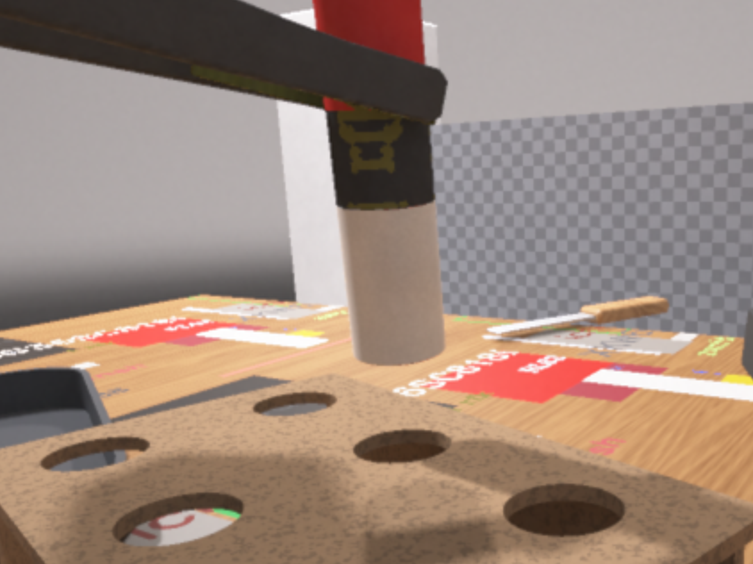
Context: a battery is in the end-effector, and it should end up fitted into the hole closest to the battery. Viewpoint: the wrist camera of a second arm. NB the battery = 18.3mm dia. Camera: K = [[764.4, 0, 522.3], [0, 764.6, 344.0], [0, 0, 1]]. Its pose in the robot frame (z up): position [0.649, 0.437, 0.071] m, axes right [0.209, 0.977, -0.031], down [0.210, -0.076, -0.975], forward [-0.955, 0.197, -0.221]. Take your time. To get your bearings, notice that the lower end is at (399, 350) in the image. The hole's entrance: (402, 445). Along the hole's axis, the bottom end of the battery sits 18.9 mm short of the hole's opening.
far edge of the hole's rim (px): (401, 429)
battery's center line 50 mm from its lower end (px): (375, 86)
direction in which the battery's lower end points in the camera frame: [0.03, 0.94, 0.33]
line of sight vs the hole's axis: 70 degrees
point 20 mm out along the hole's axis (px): (396, 348)
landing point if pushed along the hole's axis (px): (406, 440)

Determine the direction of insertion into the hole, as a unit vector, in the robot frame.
[0.00, 0.00, -1.00]

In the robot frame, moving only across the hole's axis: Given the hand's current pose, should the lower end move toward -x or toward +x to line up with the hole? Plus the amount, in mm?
+x, 3 mm

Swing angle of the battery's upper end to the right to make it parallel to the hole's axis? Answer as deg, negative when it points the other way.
1

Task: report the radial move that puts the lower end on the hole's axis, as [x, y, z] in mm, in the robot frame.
[2.5, -0.8, 0.0]

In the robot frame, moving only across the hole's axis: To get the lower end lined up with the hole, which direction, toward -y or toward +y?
-y

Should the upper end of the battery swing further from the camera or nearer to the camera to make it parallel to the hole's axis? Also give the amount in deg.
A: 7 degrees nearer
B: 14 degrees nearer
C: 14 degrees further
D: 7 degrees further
D

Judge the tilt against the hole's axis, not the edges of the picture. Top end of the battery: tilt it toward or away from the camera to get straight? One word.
away

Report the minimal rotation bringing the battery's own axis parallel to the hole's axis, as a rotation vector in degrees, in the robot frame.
[-2, -7, 0]

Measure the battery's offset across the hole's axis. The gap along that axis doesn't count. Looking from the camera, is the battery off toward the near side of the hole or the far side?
Far side

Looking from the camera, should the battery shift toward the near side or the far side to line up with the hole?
Near side
